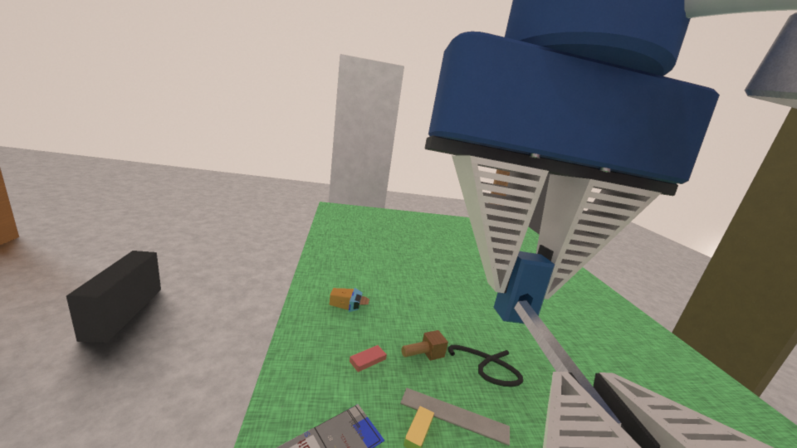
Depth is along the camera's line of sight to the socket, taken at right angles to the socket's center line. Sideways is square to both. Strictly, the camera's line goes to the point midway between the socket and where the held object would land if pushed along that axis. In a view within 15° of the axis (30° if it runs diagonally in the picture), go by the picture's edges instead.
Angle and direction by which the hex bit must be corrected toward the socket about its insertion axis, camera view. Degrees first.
14° counterclockwise

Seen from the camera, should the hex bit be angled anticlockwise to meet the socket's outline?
Yes

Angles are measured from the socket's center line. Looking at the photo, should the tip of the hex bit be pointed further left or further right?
It should be pointed further left.

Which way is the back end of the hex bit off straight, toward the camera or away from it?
Toward the camera, by 4°.

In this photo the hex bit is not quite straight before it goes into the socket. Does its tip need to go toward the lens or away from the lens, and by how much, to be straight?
Toward the lens, 4°

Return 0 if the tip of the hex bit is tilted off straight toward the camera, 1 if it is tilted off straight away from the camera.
1

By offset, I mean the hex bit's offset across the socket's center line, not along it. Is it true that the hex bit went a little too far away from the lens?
No

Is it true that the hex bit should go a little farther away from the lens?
Yes

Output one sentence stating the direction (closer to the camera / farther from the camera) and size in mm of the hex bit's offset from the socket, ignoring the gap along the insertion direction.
The hex bit is 3.0 mm closer to the camera.

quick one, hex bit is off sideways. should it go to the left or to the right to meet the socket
to the right

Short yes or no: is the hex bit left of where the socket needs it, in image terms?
Yes
